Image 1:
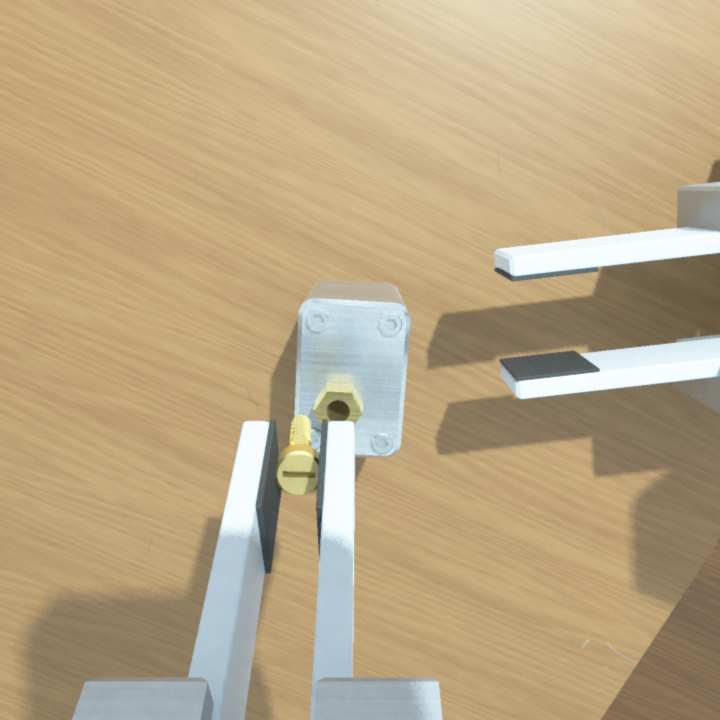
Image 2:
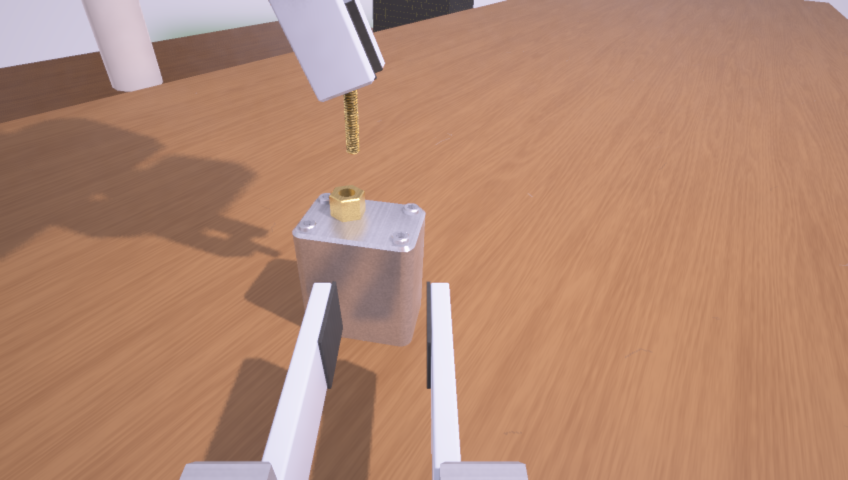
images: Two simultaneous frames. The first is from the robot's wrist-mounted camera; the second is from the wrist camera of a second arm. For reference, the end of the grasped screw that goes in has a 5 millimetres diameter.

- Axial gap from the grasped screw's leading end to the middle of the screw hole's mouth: 12.8 mm
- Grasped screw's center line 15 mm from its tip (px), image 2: [351, 113]
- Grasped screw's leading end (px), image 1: [301, 424]
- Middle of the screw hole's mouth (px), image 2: [347, 192]
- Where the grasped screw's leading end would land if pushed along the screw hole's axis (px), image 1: [305, 408]
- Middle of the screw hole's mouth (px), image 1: [338, 411]
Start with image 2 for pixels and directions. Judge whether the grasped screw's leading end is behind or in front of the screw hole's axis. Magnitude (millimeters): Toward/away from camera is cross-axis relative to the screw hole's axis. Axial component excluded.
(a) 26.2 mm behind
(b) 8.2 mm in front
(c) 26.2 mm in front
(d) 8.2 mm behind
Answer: d
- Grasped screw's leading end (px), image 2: [353, 151]
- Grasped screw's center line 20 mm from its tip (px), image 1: [300, 451]
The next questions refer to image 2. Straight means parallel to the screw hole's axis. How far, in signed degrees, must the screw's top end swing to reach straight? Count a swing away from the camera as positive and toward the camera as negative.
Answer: +4.7°
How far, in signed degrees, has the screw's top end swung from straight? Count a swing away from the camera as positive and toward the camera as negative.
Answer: -4.7°
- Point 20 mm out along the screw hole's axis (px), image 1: [335, 437]
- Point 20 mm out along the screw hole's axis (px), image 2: [343, 142]
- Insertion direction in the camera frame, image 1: [0.00, -0.23, 0.97]
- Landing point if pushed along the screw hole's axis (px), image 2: [354, 182]
